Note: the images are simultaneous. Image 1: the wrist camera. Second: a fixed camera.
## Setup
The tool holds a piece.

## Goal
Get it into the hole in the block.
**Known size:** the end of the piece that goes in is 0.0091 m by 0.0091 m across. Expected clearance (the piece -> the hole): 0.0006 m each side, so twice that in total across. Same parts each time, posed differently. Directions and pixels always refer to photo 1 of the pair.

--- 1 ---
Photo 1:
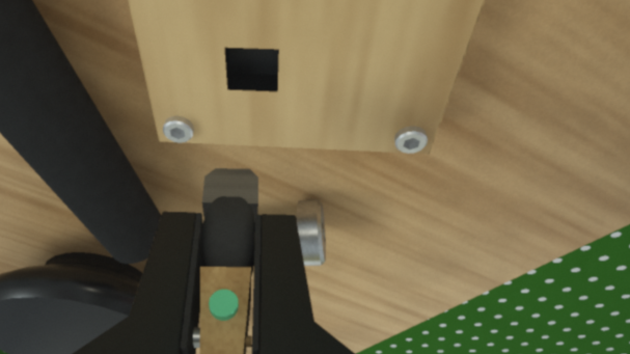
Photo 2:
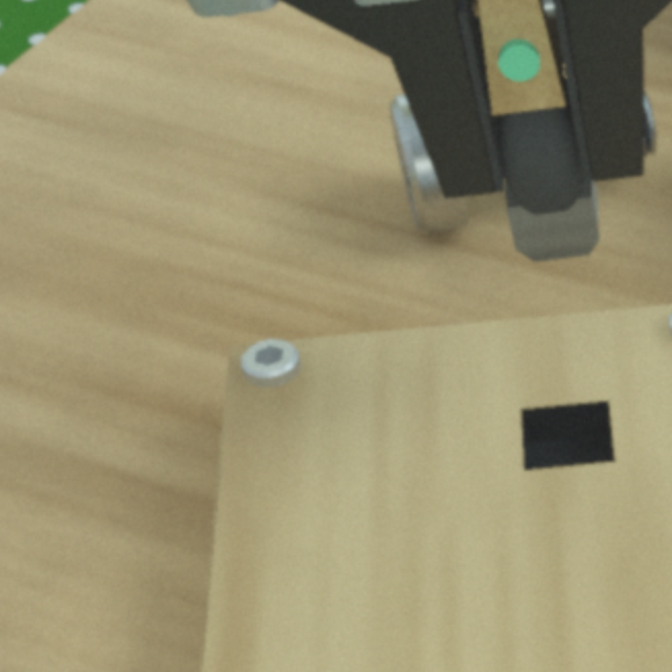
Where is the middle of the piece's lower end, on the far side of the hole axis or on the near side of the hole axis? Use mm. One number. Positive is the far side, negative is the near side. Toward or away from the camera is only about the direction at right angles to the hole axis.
7.5
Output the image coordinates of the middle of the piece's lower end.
x=232, y=179

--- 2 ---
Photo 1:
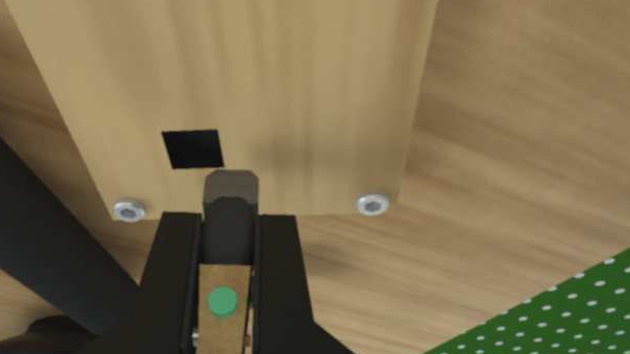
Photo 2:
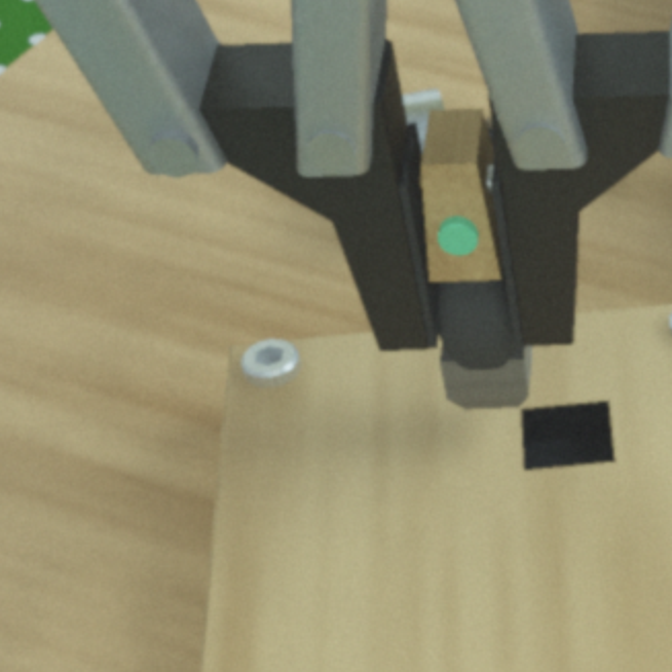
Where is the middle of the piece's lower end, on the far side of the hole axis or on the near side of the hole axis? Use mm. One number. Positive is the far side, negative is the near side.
0.1
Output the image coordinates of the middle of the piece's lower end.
x=233, y=180

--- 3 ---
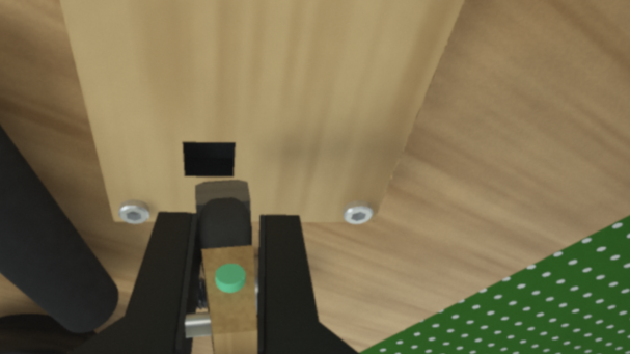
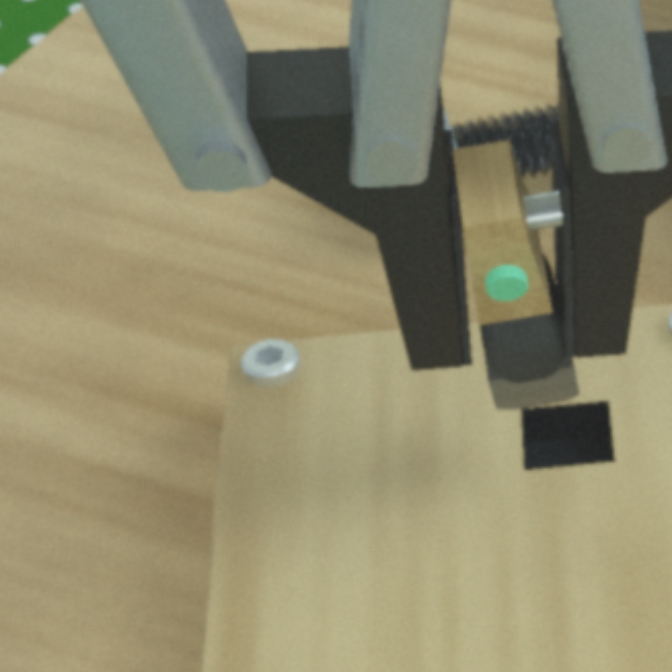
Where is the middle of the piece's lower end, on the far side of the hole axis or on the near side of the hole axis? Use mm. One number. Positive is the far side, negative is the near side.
-3.3
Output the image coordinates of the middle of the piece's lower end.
x=221, y=193

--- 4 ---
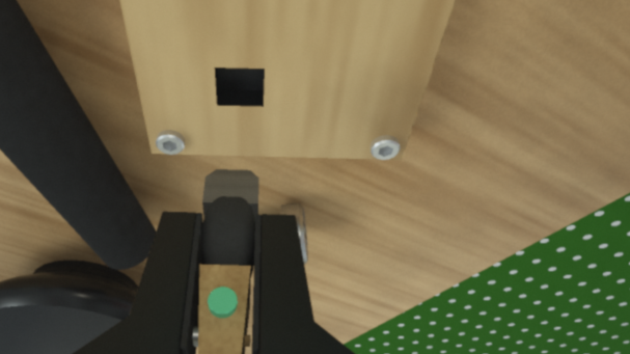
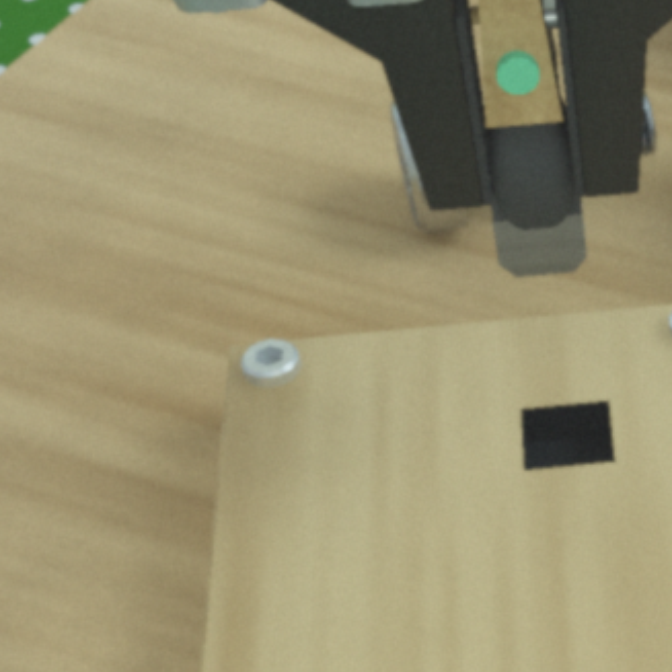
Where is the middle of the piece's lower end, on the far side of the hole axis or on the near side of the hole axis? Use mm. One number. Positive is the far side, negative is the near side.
0.0
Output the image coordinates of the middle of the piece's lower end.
x=233, y=180
